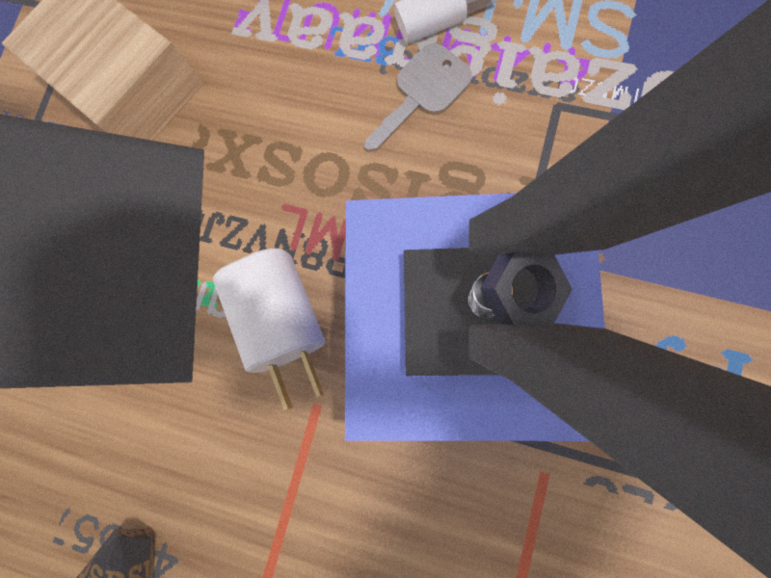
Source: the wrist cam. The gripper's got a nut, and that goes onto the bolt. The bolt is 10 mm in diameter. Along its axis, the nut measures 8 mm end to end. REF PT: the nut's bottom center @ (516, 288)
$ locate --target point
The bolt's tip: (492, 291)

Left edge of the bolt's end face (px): (473, 291)
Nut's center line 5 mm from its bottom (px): (526, 288)
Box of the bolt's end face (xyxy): [473, 271, 512, 310]
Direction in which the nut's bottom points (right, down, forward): [-0.20, 0.00, 0.98]
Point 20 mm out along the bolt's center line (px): (504, 274)
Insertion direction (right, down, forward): [0.10, 0.17, 0.98]
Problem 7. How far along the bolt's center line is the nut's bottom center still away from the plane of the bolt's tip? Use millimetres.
Can't tell exactly from nearly end-on: about 0 to 10 mm. A side view would settle it.
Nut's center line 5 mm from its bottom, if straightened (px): (520, 285)
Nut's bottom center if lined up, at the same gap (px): (494, 288)
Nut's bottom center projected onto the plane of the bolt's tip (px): (514, 291)
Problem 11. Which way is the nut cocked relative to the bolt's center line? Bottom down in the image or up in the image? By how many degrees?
10° up
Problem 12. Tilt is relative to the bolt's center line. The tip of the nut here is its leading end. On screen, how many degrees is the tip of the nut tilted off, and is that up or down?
10°, up
